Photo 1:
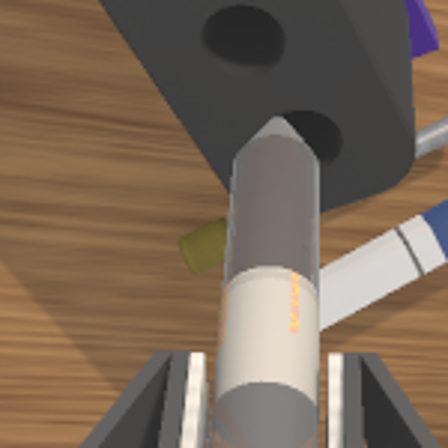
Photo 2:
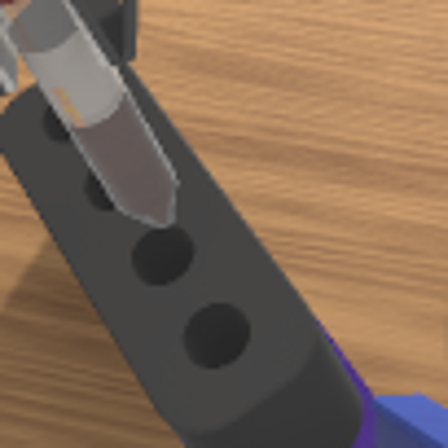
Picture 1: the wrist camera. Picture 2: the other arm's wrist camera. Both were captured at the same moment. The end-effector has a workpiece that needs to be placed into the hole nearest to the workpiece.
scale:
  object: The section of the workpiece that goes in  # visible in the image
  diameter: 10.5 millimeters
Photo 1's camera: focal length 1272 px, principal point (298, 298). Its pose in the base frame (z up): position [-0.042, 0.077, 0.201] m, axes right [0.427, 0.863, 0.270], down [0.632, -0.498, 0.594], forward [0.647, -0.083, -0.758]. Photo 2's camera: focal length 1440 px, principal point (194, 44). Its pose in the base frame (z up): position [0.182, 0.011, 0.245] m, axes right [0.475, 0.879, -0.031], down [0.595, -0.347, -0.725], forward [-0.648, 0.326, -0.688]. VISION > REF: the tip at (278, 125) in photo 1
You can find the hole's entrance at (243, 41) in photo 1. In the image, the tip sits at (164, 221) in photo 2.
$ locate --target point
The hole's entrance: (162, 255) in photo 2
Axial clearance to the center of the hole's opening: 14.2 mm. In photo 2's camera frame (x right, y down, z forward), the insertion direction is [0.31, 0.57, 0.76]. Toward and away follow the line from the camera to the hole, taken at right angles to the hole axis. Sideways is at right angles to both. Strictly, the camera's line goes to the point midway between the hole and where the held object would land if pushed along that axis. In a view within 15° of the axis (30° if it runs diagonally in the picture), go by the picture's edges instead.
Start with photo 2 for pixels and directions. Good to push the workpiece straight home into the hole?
No. Tilt the workpiece's rear end 2° left and 3° to the near side, pivoting on its tip. Move the workpiece 0.34 cm left and 0.47 cm to the far side. Then slide it straight in.
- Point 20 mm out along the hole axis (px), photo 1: (234, 137)
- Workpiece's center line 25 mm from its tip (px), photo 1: (272, 253)
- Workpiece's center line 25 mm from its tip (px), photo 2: (110, 130)
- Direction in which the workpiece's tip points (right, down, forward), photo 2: [0.31, 0.63, 0.71]
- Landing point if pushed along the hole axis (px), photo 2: (192, 262)
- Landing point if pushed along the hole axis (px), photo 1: (281, 59)
